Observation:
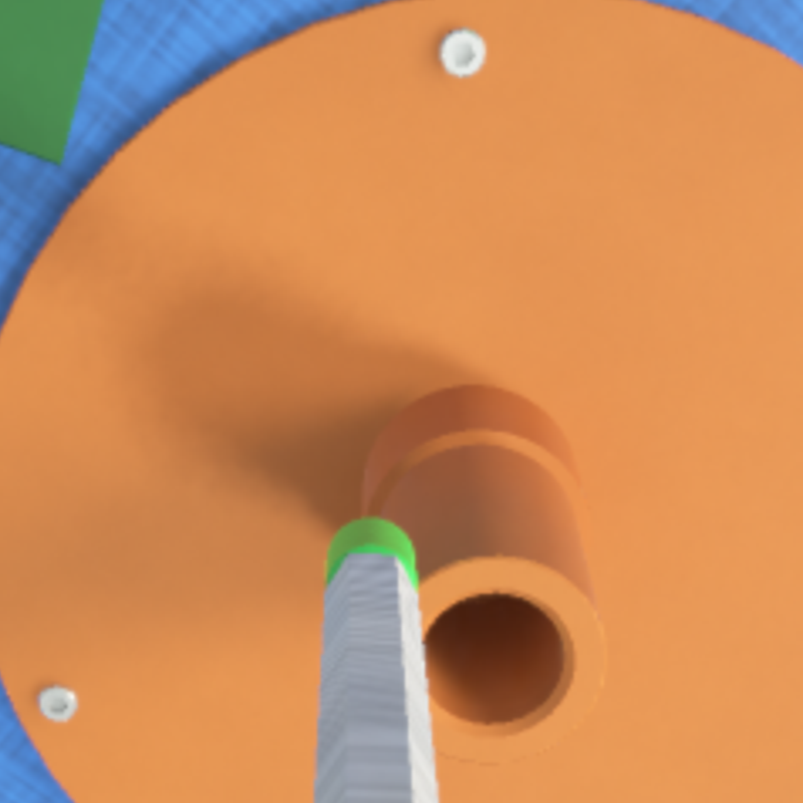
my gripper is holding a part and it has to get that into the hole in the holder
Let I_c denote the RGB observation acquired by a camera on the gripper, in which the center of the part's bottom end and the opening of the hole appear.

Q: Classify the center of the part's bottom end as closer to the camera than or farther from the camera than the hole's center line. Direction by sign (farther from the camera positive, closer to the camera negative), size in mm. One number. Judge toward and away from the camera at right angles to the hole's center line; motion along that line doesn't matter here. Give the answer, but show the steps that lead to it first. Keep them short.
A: Leading end at (370, 558), hole at (492, 664)
Gap along the axis ≈ 3.6 mm
Pushed straight in, it lands at (370, 546)
Its miss has a component of 125.3 px closer to the camera
Scale that way ≈ 7.48 px/mm
Offset = 125.3 / 7.48 = 16.8 mm
Final answer: -16.8

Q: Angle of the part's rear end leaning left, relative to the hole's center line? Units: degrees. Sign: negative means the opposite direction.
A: -1

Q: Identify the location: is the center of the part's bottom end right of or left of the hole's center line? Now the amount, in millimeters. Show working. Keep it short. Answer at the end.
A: Leading end at (370, 558), hole at (492, 664)
Gap along the axis ≈ 3.6 mm
Pushed straight in, it lands at (370, 546)
Its miss has a component of 113.7 px left
Scale that way ≈ 8.15 px/mm
Offset = 113.7 / 8.15 = 14.0 mm
Final answer: left, 14.0 mm

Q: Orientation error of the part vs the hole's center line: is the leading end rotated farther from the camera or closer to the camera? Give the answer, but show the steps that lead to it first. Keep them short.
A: Leading end at (370, 558)
50 mm back along its center line: (373, 703)
If it were straight, that would be at (370, 760)
The difference has a component of 55.4 px closer to the camera
At about 9.25 px/mm, that's 55.4 / 9.25 = 6.0 mm
Its rear end leans asin(6.0 / 50) = 7° that way, so its leading end points farther from the camera
Final answer: farther

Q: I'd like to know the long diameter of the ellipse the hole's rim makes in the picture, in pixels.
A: 146 px

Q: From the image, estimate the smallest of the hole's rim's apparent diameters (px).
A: 131 px

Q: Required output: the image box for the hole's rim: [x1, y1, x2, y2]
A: [419, 597, 565, 728]

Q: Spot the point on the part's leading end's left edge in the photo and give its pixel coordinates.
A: (335, 561)

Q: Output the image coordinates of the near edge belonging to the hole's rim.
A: (488, 597)

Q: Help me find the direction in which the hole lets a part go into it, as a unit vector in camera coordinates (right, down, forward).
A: [-0.01, -0.51, 0.86]

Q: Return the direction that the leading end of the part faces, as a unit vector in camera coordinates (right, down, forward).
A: [-0.02, -0.40, 0.91]
